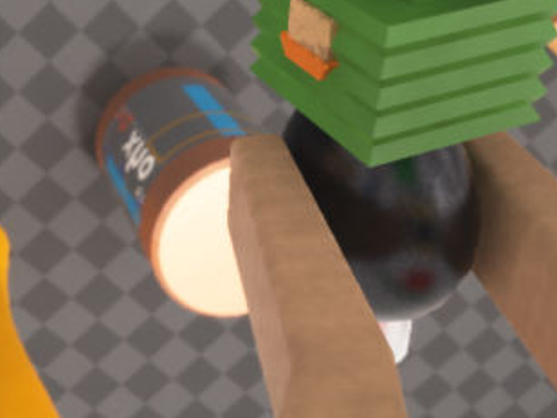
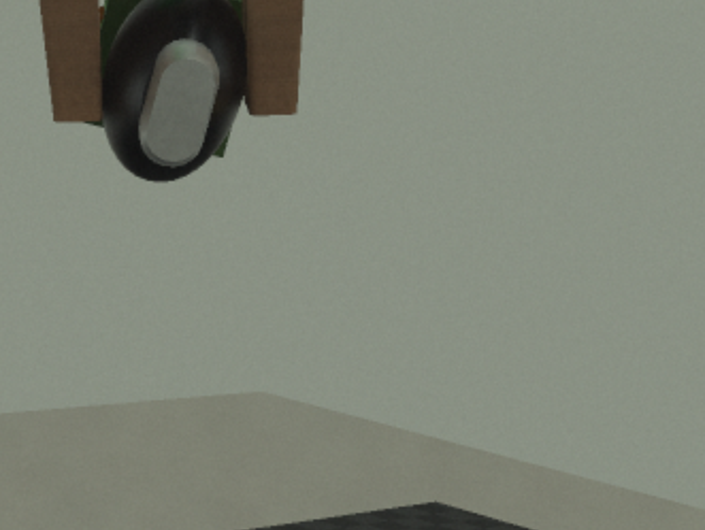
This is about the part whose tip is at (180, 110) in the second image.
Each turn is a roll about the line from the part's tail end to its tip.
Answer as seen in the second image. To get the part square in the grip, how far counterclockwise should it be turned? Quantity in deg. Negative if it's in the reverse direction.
17
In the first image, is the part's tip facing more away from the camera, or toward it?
away
